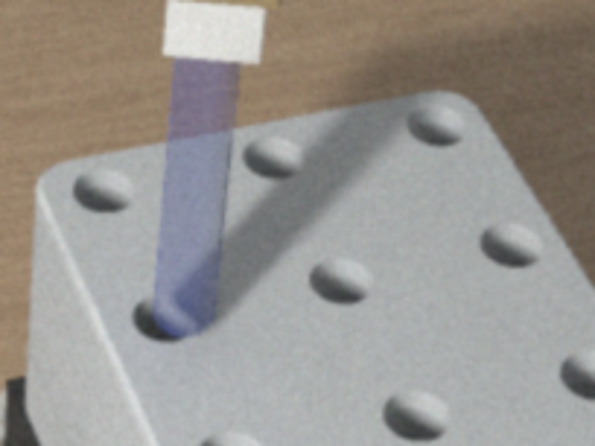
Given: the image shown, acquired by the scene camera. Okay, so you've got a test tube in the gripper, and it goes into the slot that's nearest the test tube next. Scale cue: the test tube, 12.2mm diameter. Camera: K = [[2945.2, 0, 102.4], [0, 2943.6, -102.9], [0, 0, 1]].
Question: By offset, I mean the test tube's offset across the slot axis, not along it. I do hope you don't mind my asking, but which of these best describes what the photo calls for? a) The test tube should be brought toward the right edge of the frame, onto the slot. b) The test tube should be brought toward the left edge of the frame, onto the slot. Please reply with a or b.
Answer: b

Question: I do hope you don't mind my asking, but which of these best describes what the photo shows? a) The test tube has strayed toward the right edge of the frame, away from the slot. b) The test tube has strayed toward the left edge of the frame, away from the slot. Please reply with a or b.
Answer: a
